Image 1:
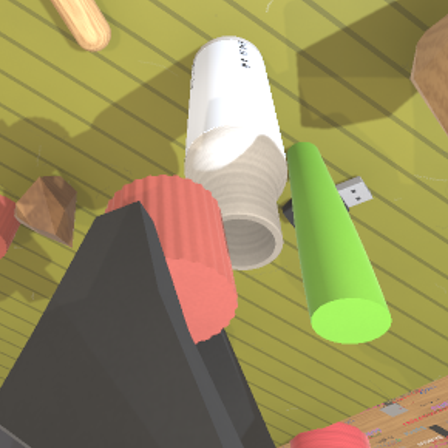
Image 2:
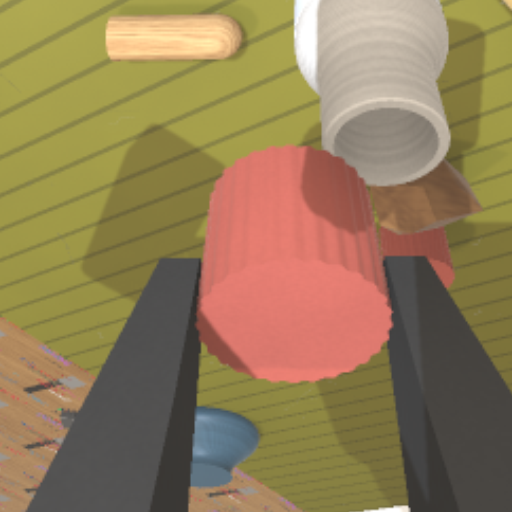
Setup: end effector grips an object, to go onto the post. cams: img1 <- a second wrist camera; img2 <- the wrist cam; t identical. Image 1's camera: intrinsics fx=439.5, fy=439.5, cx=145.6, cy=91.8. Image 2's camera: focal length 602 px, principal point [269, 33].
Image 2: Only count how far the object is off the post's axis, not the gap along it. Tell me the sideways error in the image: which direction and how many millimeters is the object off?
Left, 16.5 mm
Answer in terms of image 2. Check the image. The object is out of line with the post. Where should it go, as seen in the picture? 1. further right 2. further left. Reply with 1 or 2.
1
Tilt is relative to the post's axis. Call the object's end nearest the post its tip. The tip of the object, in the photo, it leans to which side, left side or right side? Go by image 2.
left
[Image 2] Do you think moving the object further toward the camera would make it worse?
No
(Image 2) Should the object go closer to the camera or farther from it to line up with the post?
Closer
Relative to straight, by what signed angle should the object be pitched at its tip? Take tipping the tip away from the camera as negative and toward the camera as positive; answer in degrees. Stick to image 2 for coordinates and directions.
+6°
